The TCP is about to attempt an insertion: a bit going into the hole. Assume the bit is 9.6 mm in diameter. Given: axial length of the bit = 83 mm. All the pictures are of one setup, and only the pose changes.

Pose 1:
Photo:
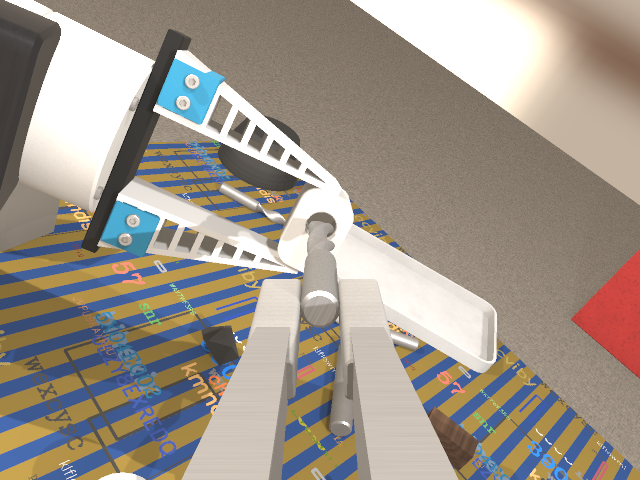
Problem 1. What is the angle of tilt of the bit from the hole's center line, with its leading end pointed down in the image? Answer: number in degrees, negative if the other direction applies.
1
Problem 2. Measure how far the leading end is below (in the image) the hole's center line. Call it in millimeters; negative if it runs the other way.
0
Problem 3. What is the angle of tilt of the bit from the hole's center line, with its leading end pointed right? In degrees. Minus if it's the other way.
0
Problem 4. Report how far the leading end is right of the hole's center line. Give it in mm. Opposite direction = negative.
0
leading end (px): [321, 227]

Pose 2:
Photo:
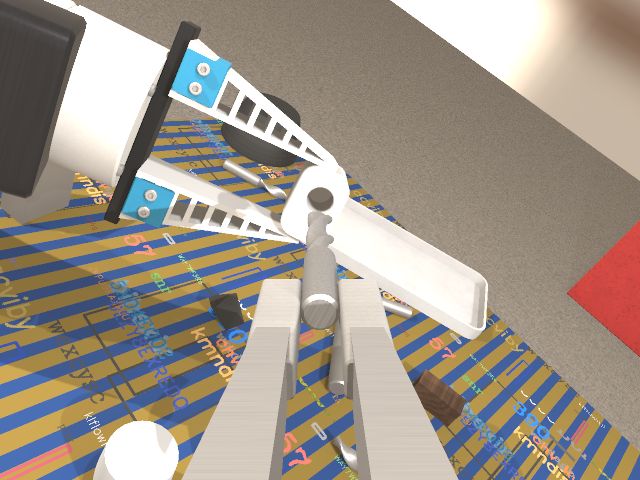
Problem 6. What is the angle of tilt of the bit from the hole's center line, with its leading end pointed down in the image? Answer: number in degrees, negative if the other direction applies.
0
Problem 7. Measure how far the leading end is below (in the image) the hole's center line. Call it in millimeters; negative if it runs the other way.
0
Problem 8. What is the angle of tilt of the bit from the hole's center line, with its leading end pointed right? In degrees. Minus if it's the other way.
0
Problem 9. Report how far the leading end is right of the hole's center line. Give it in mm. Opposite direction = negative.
0
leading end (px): [319, 217]

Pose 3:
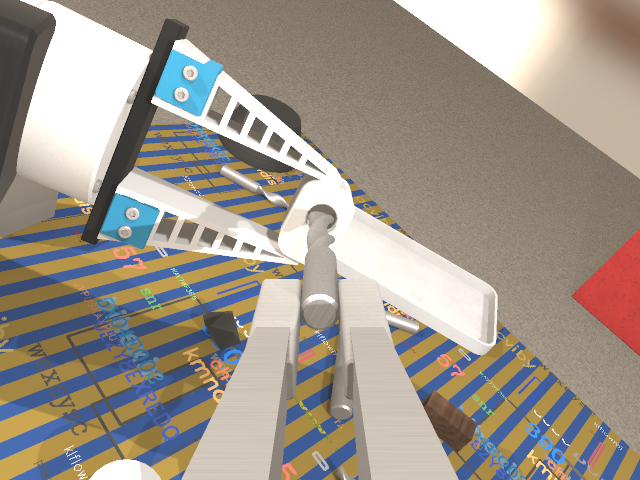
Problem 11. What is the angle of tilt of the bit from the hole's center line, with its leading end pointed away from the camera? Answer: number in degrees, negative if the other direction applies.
0
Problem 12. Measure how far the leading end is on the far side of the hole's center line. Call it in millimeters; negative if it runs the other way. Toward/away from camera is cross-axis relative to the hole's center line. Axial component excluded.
-1
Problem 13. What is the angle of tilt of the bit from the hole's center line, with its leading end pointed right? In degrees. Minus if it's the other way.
0
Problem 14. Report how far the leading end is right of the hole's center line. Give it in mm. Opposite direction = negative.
0
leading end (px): [321, 217]

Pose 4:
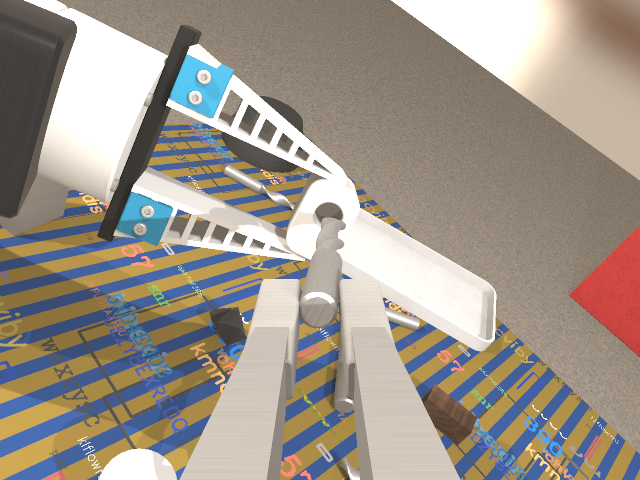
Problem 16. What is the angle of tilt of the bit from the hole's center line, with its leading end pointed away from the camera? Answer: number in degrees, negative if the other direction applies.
2
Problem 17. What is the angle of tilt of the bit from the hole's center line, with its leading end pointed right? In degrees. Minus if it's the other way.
4
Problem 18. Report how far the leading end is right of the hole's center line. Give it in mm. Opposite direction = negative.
2
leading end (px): [333, 223]
